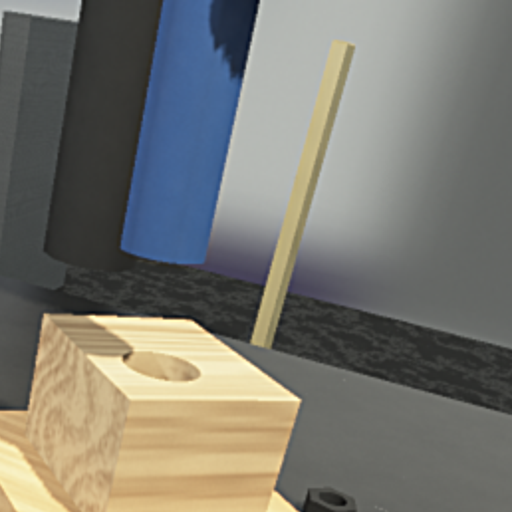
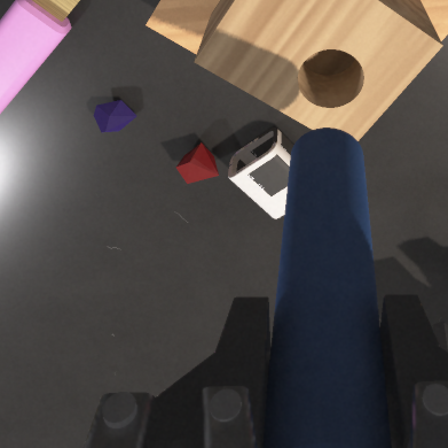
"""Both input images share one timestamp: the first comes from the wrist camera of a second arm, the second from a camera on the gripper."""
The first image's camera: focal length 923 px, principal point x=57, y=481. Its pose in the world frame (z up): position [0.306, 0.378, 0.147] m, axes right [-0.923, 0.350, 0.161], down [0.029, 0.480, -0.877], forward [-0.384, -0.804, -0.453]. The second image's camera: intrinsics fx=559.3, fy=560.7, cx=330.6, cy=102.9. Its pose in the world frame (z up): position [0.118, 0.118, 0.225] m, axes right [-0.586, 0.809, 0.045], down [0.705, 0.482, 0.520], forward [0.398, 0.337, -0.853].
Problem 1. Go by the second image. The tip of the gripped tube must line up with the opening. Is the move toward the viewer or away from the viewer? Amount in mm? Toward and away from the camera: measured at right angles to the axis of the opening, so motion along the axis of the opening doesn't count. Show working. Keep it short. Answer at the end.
The second image: tip at x=327, y=158, opening at x=330, y=79
The first image: tip at x=162, y=253, opening at x=161, y=365
Let g be the gap along the axis, d the offset away from the second image's camera, and s the offset to the right in the second image
s ≈ -3.1 mm
In the second image it looks 22.4 mm out along the axis: 0.49 g + 0.87 d + 0.02 s = 22.4
In the first image it looks 26.6 mm out along the axis: 0.95 g - 0.3 d - 0.11 s = 26.6
Solving: g = 30.4 mm, d = 8.7 mm
Answer: 8.7 mm toward
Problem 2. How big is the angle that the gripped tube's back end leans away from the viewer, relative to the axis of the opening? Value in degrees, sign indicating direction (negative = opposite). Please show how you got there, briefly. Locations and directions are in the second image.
Tip at x=327, y=158
50 mm back along its center line: x=326, y=296
If it were straight, that would be at x=336, y=302
The difference has a component of 6.7 px toward the viewer
At about 3.21 px/mm, that's 6.7 / 3.21 = 2.1 mm
Its back end leans asin(2.1 / 50) = 2° that way, so its tip points away from the viewer
Answer: -2
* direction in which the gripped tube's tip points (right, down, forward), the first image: [-0.15, 0.90, 0.40]
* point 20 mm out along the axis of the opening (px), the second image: x=334, y=112
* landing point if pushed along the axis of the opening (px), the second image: x=323, y=103
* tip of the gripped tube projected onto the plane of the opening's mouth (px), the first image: x=137, y=370
